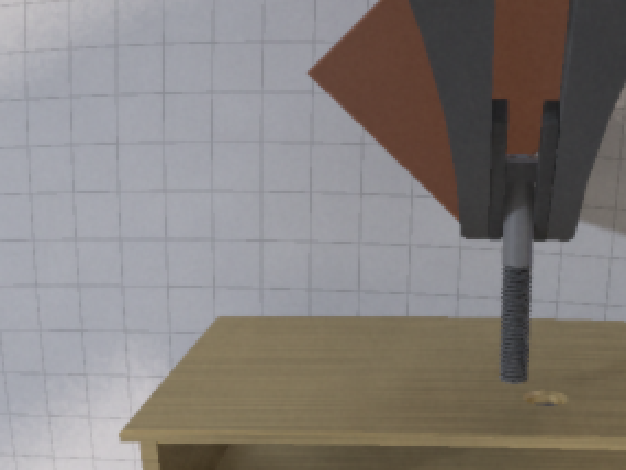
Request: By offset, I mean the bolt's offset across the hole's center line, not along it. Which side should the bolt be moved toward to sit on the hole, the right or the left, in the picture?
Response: right
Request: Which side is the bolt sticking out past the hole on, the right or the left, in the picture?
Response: left
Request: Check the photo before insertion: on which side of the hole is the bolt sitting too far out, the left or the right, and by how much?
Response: The left, 5.4 mm
